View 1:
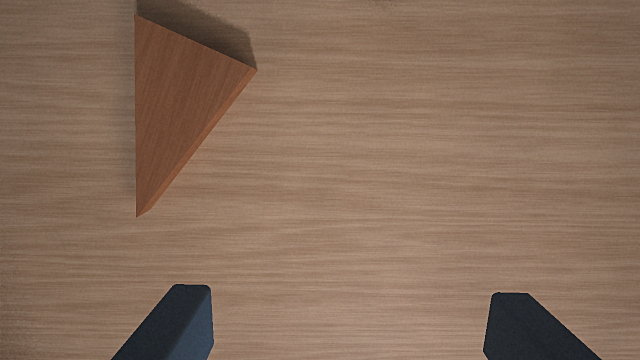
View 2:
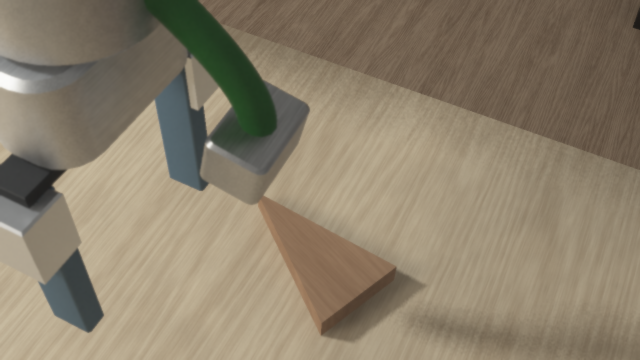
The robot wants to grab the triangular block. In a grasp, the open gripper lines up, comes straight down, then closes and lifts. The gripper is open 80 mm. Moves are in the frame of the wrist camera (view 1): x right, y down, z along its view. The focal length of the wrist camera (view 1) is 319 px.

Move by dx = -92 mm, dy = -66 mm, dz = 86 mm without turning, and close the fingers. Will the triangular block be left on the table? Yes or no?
No

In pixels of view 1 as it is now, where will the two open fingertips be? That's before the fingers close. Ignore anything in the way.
[100, 133] and [242, 137]
